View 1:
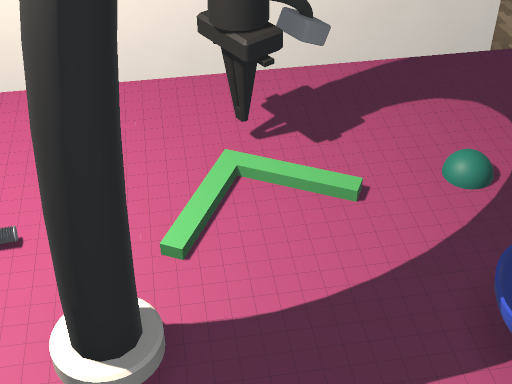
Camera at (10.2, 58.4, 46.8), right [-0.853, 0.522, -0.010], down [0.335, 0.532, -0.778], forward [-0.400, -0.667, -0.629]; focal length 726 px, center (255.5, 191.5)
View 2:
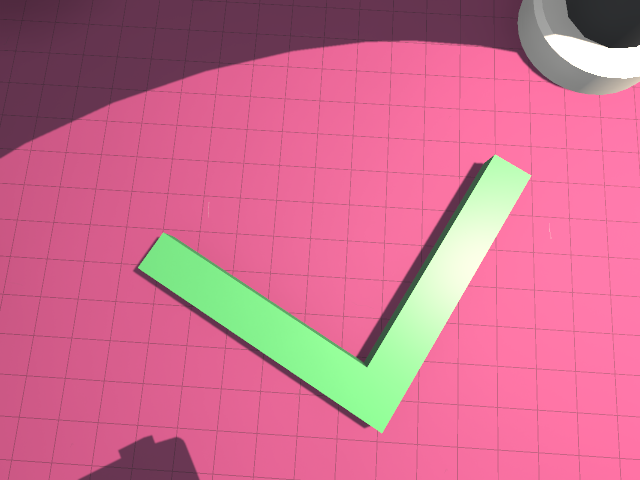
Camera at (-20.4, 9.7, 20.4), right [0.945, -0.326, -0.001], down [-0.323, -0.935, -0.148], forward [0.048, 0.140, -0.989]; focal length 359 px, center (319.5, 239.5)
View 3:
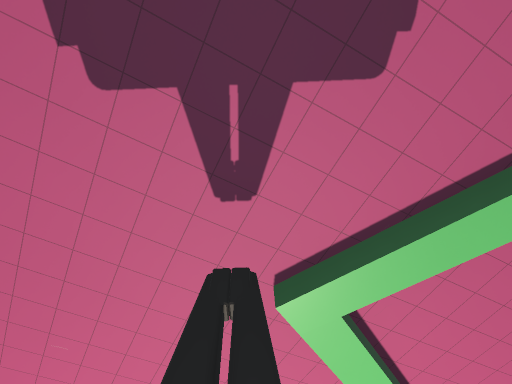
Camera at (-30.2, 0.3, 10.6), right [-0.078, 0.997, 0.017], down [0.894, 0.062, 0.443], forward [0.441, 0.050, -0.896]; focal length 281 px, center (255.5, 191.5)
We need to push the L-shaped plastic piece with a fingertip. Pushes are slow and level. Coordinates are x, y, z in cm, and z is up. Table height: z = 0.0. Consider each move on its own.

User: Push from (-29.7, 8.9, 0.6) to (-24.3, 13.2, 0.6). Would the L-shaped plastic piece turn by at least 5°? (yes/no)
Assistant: yes

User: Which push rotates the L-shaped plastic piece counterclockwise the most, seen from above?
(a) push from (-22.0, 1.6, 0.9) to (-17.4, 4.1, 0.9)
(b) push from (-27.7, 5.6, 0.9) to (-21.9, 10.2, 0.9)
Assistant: (a)

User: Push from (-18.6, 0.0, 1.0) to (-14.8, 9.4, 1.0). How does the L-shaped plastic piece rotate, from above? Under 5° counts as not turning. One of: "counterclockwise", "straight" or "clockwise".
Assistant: counterclockwise

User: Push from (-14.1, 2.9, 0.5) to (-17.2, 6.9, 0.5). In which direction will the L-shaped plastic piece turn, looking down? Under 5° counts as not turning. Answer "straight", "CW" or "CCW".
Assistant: straight

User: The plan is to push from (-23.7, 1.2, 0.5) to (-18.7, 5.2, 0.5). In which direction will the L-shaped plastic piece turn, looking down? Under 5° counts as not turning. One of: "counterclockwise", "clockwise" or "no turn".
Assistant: counterclockwise

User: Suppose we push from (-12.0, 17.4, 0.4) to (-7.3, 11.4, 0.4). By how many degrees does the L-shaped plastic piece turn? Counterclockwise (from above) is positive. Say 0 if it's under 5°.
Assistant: -15

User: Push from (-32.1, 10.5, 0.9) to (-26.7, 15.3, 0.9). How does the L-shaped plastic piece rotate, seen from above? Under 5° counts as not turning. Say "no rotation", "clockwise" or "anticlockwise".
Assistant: clockwise

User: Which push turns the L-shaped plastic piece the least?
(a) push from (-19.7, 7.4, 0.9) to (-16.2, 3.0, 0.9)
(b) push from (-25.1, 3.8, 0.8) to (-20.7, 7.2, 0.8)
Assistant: (b)

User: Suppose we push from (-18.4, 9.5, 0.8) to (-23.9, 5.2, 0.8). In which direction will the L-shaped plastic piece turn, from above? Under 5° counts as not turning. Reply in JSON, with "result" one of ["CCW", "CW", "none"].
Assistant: {"result": "none"}
